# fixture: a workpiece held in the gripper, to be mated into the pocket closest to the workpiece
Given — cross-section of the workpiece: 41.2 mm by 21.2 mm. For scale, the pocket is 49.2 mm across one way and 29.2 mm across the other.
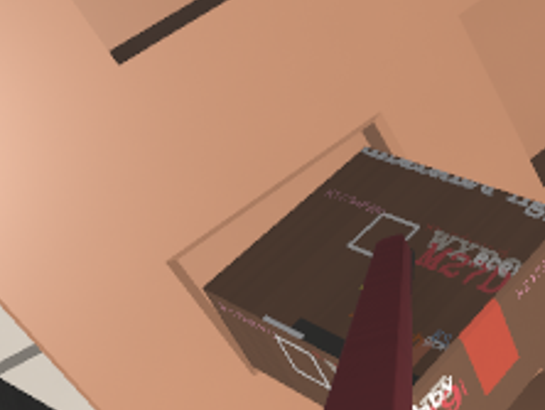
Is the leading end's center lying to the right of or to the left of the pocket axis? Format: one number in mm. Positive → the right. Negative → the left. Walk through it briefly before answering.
Leading end at (307, 252), pocket at (317, 242)
Gap along the axis ≈ 20.4 mm
Pushed straight in, it lands at (272, 223)
Its miss has a component of 44.6 px to the left
Scale that way ≈ 4.67 px/mm
Offset = 44.6 / 4.67 = 9.6 mm
Answer: -9.6
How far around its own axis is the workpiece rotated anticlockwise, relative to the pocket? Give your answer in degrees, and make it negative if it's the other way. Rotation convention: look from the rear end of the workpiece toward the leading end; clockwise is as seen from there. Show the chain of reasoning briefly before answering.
Across its leading end, its midline runs from (228, 324) to (378, 188)
Matched to the pocket, that would run from (230, 326) to (376, 185)
So it's rolled about 2° clockwise
Answer: -2
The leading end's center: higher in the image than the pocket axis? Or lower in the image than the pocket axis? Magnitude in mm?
higher, 6.2 mm
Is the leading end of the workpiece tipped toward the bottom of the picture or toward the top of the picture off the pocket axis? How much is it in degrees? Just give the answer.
up, 4 degrees
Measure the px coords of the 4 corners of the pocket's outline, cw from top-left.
(179, 263), (377, 123), (436, 225), (256, 364)
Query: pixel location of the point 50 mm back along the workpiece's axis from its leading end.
(504, 338)
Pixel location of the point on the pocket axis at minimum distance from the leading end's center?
(356, 272)
